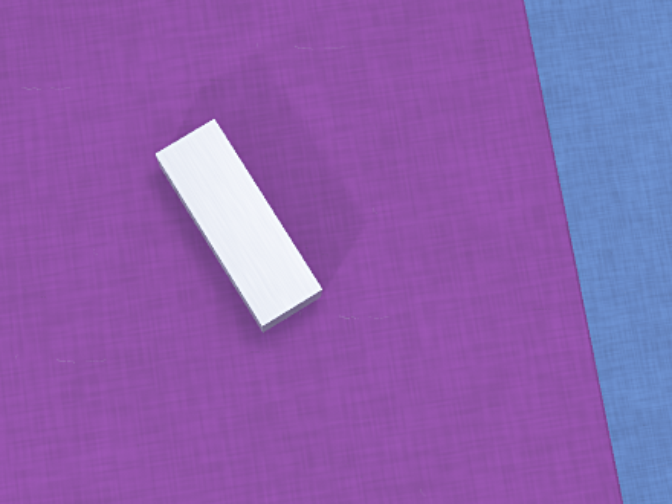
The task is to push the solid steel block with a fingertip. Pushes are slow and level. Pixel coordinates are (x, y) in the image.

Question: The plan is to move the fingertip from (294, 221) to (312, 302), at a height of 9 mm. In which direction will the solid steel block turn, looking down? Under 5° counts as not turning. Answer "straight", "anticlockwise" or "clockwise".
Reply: clockwise
